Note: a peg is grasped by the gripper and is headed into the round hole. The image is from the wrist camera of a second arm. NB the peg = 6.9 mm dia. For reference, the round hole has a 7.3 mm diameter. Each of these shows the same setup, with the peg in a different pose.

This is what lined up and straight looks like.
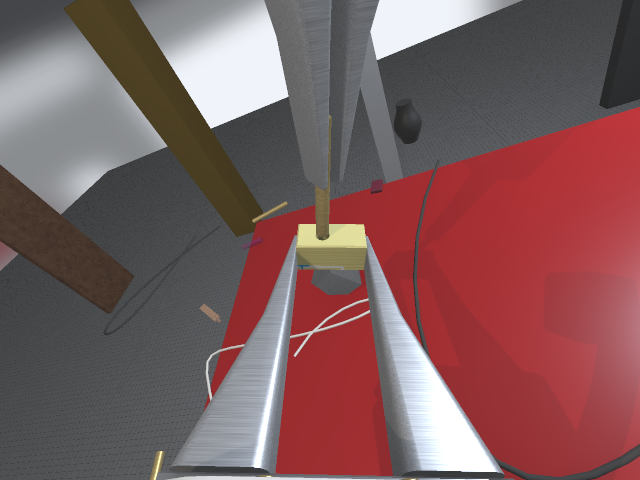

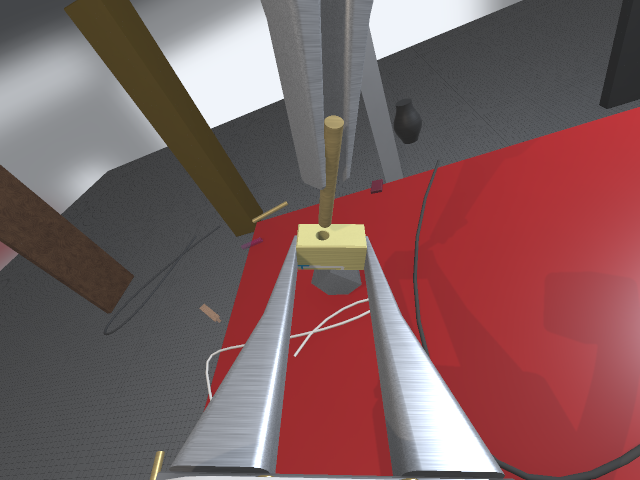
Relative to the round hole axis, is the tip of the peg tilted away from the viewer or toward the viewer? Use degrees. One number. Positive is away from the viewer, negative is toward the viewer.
14

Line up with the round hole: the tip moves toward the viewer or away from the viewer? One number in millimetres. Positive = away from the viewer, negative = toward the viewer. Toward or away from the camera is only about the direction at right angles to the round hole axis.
-1

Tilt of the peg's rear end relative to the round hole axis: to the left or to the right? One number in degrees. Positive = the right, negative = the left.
3
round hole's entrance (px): (322, 235)
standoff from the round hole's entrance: 8 mm

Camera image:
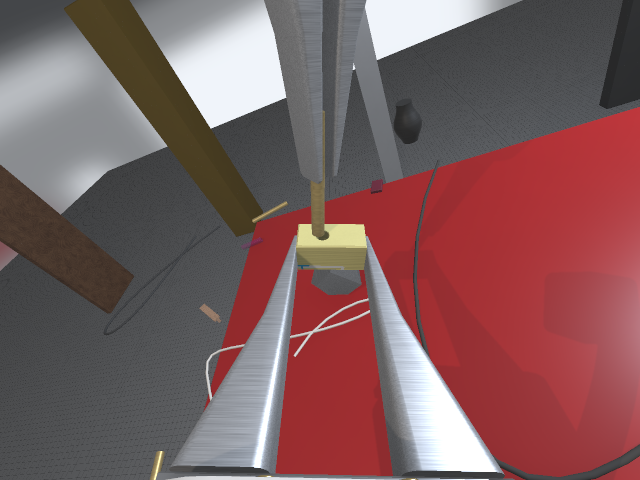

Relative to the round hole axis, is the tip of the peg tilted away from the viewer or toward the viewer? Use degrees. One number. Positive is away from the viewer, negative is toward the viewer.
-9

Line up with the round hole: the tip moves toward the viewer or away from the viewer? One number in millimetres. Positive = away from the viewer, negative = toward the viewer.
-1

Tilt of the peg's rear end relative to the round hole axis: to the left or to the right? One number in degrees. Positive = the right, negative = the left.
0
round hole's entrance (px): (322, 235)
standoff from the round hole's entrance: 1 mm
